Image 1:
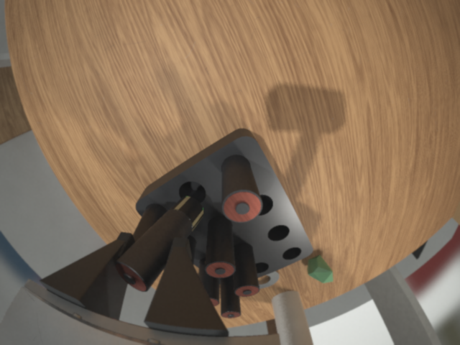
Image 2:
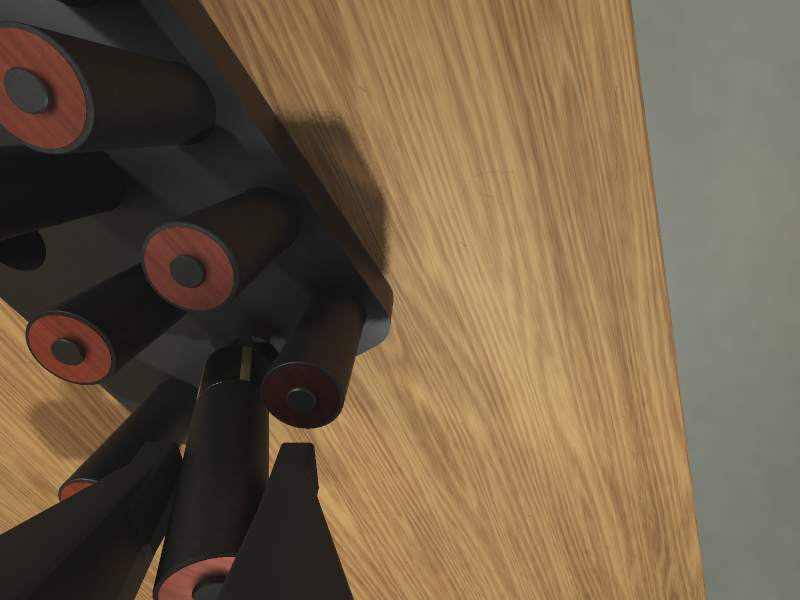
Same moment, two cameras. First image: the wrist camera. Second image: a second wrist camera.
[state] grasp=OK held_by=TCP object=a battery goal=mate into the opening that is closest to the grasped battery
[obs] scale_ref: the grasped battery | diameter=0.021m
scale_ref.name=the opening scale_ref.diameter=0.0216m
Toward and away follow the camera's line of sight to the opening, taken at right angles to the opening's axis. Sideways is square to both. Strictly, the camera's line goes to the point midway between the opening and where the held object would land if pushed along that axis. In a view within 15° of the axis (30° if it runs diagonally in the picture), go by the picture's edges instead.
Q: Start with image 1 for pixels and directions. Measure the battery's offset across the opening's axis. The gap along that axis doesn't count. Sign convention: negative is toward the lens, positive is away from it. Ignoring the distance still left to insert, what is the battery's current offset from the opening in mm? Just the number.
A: 5
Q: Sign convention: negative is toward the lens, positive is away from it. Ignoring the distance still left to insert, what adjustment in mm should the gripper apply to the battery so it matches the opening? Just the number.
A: -5
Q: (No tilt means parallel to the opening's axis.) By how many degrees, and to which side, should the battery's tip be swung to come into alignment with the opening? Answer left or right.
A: 19 degrees, left
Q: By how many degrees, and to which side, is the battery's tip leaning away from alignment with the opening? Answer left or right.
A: 19 degrees, right
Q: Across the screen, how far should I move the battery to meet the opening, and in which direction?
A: 2 mm to the left
